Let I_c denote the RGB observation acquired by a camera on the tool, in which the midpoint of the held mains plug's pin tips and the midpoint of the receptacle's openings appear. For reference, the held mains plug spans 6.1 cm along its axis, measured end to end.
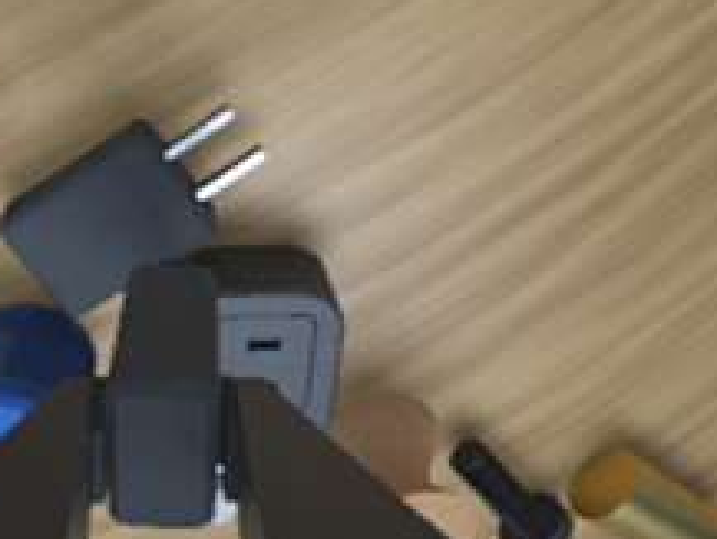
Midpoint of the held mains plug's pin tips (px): (174, 287)
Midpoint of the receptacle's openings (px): (262, 366)
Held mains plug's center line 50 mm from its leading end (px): (164, 424)
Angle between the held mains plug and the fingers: 3°
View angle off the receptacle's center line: 36°
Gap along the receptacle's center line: 5.2 mm
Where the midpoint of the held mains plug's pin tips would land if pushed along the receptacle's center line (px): (174, 276)
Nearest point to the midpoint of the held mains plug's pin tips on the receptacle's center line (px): (264, 379)
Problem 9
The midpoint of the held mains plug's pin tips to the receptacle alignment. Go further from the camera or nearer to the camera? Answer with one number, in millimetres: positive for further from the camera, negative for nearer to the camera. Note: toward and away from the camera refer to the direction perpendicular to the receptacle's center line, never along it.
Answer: 27.9
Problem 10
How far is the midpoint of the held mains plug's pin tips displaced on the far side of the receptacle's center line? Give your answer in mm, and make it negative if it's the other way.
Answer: -27.9
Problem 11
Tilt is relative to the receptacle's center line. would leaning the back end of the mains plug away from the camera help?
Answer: yes
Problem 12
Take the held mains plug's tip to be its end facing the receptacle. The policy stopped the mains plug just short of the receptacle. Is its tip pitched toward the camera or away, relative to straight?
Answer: Its tip is pitched away from the camera.
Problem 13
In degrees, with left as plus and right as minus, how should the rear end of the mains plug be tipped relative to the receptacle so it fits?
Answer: -2°
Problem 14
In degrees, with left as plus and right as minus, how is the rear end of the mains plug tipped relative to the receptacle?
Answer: +2°
